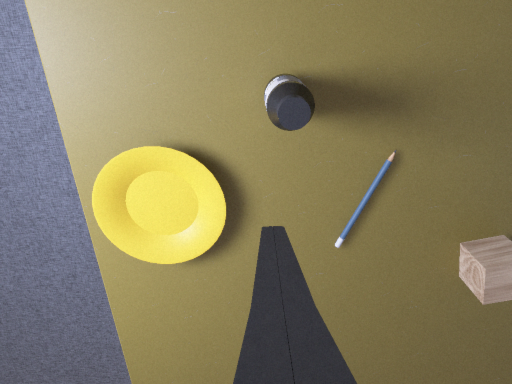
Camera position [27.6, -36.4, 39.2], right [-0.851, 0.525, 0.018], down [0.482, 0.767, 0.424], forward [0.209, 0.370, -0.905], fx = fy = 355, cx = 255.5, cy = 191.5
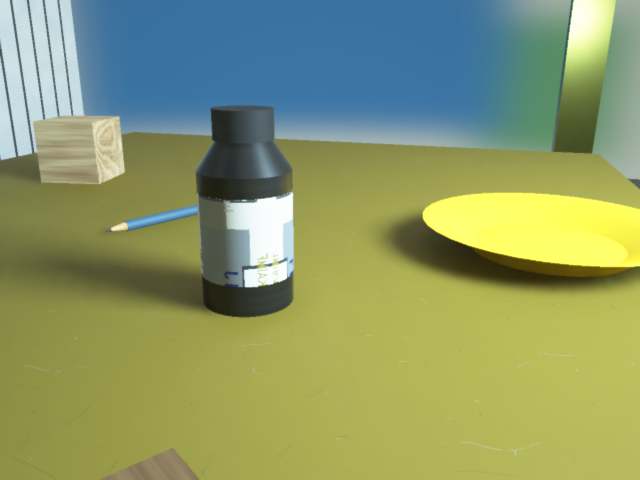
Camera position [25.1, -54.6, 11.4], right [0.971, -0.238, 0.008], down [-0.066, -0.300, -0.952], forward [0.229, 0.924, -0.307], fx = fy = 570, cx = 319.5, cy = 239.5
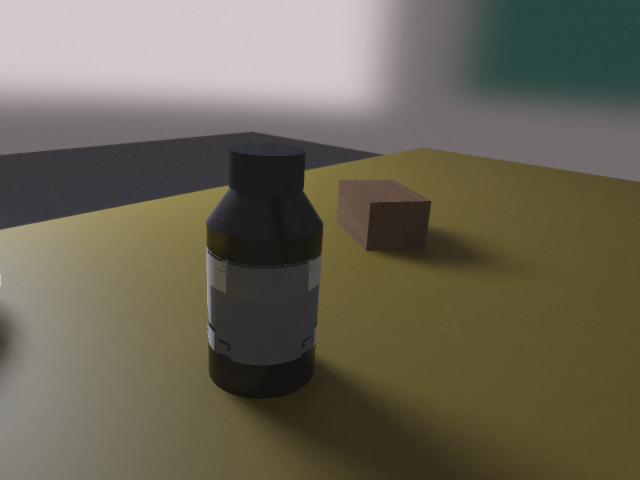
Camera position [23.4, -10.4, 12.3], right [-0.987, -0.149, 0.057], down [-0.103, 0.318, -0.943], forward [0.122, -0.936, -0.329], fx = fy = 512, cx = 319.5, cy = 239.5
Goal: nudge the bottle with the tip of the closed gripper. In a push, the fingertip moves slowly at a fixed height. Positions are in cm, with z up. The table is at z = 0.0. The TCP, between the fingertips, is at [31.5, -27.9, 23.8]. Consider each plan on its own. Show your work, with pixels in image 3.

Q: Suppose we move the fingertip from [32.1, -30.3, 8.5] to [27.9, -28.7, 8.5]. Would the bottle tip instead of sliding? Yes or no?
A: Center of mass: [264, 279]
Path: [177, 150] to [267, 166]
The push is 8.5 cm up, and the edge of the base is 2.2 cm past the center of mass.
Tipping takes table friction over about 0.3, and most tables have more.
Answer: Yes

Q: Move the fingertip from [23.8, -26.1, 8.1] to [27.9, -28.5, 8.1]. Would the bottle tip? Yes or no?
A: Center of mass: [264, 279]
Path: [374, 205] to [268, 178]
The push is 8.1 cm up, and the edge of the base is 2.2 cm past the center of mass.
Tipping takes table friction over about 0.3, and most tables have more.
Answer: Yes
